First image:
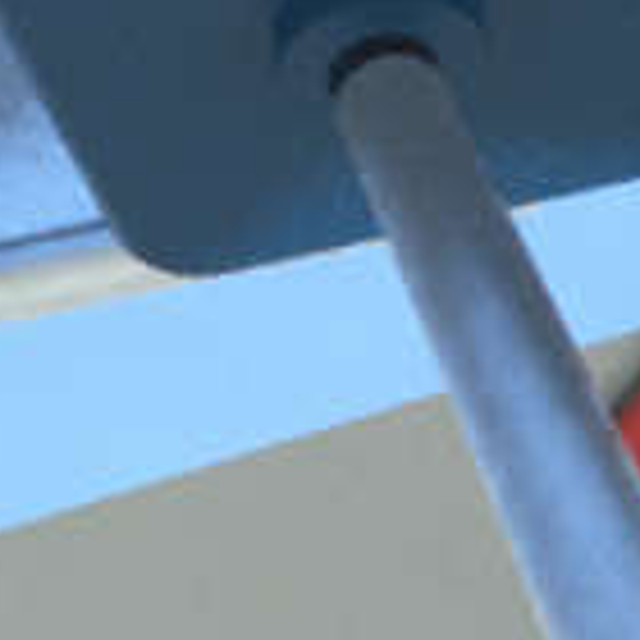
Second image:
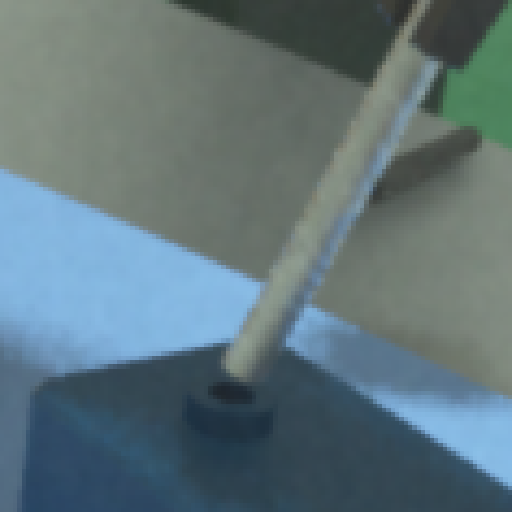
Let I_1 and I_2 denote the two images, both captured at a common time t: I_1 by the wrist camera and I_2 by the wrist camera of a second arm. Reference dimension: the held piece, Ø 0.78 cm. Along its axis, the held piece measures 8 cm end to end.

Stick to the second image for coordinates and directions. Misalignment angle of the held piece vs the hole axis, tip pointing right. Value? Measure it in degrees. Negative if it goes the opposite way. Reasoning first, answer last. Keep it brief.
Tip at (242, 371)
50 mm back along its center line: (387, 109)
If it were straight, that would be at (286, 80)
The difference has a component of 105.4 px right
At about 6.41 px/mm, that's 105.4 / 6.41 = 16.4 mm
Its back end leans asin(16.4 / 50) = 19° that way, so its tip points left
=> -19
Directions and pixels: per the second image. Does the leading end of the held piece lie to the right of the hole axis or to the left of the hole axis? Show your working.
Tip at (242, 371), hole at (232, 393)
Gap along the axis ≈ 4.1 mm
Pushed straight in, it lands at (239, 393)
Its miss has a component of 6.9 px right
Scale that way ≈ 6.0 px/mm
Offset = 6.9 / 6.0 = 1.2 mm
=> Right
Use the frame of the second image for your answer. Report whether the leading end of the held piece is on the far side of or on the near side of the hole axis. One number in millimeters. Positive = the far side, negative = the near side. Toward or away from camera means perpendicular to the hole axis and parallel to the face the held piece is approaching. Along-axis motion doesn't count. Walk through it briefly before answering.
The second image: tip at (242, 371), hole at (232, 393)
The first image: tip at (391, 103), hole at (383, 74)
Let g be the gap along the axis, d the offset away from the second image's camera, and s the offset to the right in the second image
s ≈ 1.1 mm
In the second image it looks 3.9 mm out along the axis: 0.9 g + 0.43 d = 3.9
In the first image it looks 0.3 mm across the axis (right is positive): -0.82 d + 0.57 s = 0.3
Solving: g = 4.1 mm, d = 0.4 mm
=> 0.4
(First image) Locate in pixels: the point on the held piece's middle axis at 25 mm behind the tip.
(476, 292)
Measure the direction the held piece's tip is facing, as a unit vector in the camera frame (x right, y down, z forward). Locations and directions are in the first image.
[0.00, -0.55, 0.84]
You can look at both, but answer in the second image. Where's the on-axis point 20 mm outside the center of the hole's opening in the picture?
(249, 282)
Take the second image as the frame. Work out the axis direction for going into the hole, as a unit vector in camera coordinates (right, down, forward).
[-0.05, 0.88, 0.48]
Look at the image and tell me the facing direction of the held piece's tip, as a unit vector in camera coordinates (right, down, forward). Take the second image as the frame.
[-0.38, 0.80, 0.46]
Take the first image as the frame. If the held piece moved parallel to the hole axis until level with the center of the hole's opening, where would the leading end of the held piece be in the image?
(385, 62)
